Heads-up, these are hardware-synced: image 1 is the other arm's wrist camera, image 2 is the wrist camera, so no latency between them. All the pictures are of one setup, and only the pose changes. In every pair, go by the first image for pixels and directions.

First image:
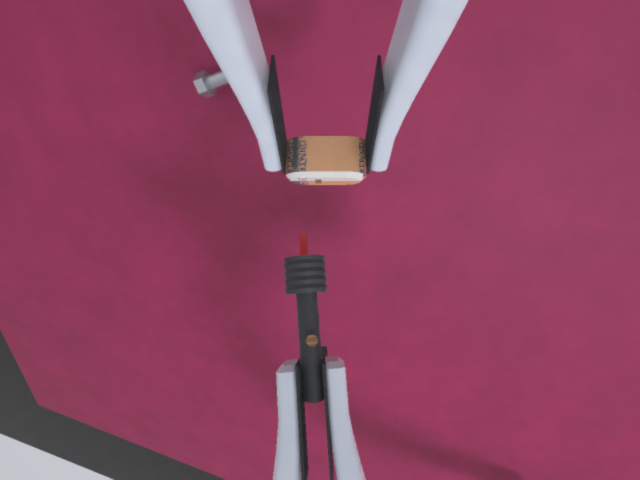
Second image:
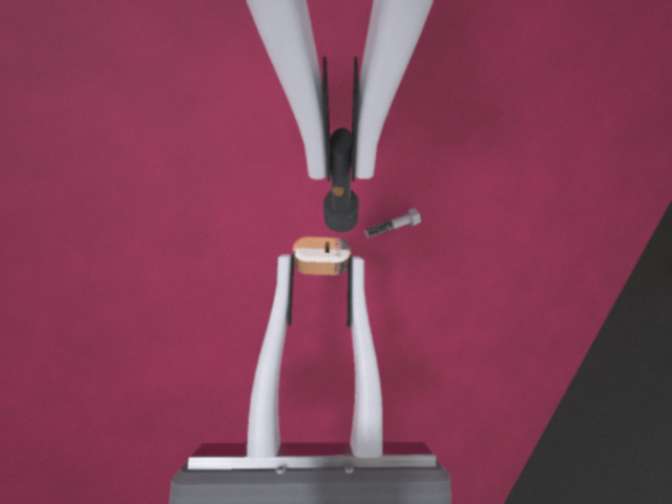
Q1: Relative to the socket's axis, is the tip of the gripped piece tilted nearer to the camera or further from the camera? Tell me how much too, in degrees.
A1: Further, 8°

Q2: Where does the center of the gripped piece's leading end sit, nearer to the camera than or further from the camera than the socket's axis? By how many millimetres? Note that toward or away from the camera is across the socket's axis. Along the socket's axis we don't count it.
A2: Nearer, 2 mm

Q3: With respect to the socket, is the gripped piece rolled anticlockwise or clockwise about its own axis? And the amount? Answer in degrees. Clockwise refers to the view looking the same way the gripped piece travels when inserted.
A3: Clockwise, 10°
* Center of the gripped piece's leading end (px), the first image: x=302, y=236
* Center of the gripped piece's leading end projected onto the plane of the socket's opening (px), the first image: x=302, y=180

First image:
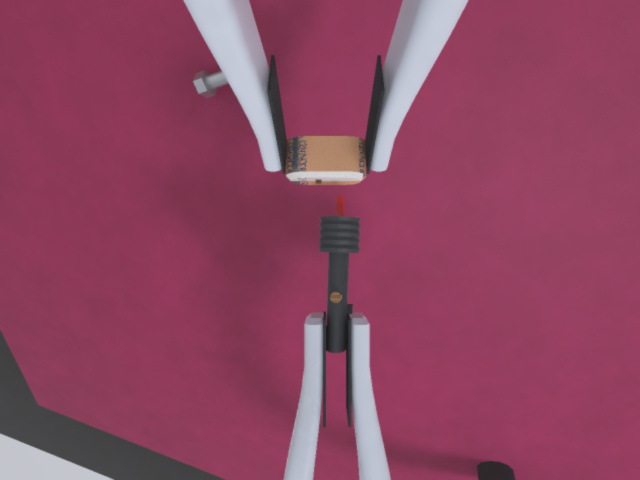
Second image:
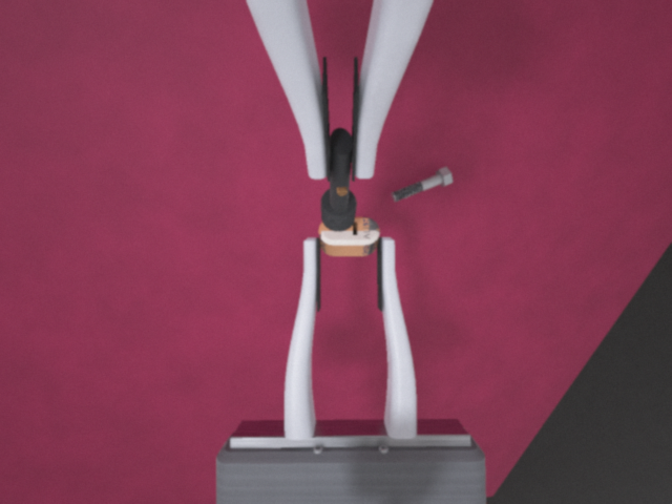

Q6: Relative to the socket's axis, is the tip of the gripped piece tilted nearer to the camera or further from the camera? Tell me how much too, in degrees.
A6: 0°

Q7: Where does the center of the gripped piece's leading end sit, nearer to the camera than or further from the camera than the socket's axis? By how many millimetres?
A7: Nearer, 2 mm

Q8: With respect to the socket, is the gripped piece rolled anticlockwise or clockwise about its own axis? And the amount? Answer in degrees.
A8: Anticlockwise, 8°
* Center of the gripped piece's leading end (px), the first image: x=340, y=196
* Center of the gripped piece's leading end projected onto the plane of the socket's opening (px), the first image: x=340, y=180

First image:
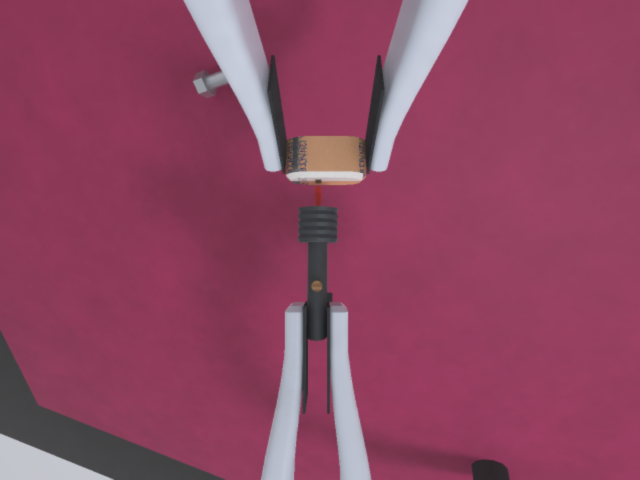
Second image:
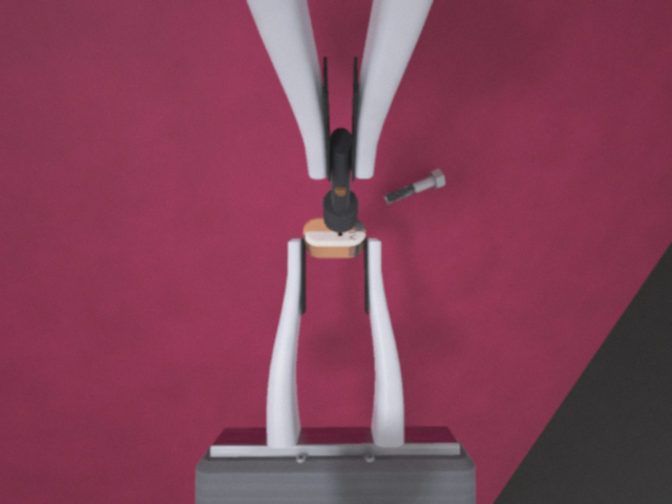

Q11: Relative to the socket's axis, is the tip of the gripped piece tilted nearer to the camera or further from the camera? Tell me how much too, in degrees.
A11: 0°

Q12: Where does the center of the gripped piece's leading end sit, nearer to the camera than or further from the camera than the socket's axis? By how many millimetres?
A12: 0 mm

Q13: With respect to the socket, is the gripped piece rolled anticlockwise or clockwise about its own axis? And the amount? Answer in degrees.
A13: 0°
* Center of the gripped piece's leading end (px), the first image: x=318, y=187
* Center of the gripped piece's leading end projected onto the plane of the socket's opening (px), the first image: x=318, y=181

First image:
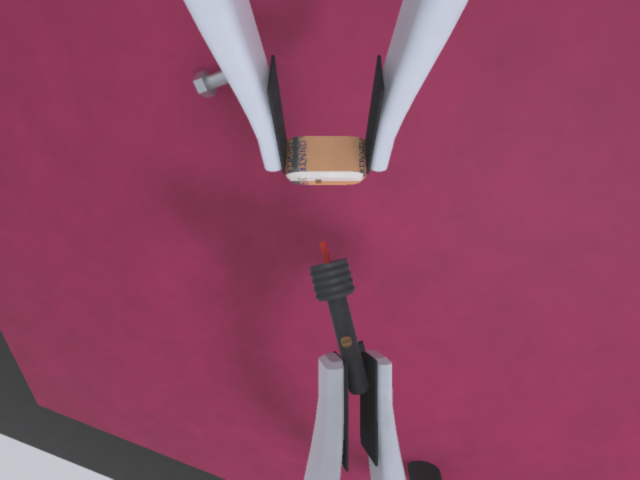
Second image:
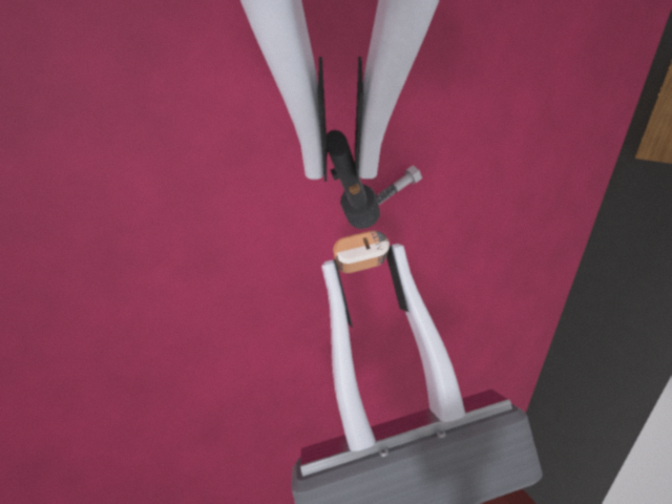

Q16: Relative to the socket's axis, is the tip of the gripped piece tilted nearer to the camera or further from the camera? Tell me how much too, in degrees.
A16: Nearer, 1°

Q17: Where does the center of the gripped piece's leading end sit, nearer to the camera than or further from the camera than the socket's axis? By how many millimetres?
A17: 0 mm

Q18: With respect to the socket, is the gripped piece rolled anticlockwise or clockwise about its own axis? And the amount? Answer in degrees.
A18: Anticlockwise, 4°
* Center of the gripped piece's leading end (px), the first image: x=322, y=241
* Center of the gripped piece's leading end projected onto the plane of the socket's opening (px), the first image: x=322, y=181
